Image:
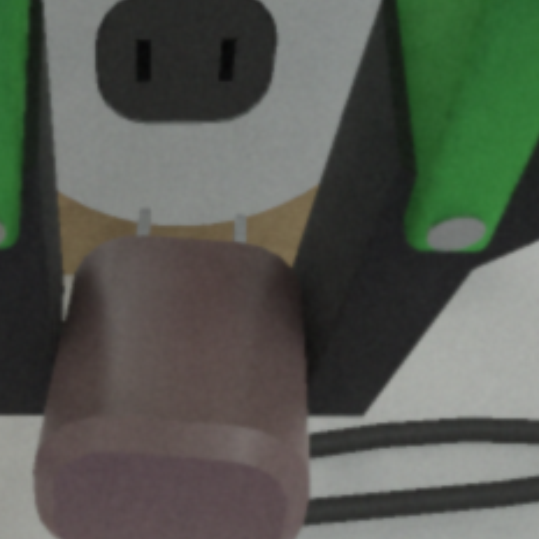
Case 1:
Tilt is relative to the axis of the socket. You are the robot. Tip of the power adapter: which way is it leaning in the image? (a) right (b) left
a
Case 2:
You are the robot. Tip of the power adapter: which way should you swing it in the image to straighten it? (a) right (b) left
b
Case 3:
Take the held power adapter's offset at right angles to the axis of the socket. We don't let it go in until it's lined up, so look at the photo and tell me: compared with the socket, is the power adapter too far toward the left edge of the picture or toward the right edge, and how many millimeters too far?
Toward the left edge, 0.8 mm
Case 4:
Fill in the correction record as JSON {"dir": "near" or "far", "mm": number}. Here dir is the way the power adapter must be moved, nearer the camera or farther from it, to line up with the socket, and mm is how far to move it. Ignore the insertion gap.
{"dir": "near", "mm": 3.6}
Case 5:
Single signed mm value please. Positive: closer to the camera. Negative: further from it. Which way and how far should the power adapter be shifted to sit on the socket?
3.6
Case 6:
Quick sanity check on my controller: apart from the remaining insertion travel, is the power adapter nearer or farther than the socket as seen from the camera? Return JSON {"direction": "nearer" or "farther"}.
{"direction": "farther"}
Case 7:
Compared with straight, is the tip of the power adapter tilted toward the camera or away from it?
The tip is tilted 9° away from the camera.
